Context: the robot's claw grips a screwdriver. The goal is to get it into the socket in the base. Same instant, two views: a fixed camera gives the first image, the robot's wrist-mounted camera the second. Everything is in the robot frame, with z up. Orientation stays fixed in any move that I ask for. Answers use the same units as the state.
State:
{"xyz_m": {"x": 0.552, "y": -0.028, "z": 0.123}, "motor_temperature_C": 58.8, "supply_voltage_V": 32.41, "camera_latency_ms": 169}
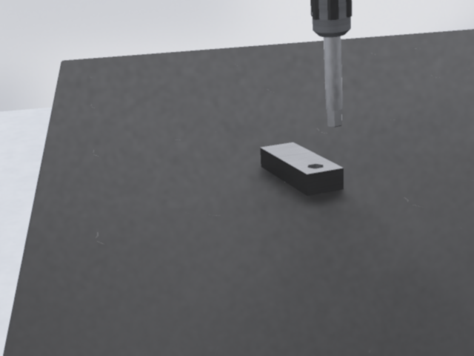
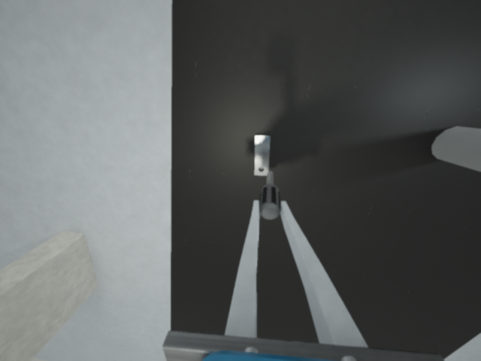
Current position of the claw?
{"x": 0.552, "y": -0.028, "z": 0.123}
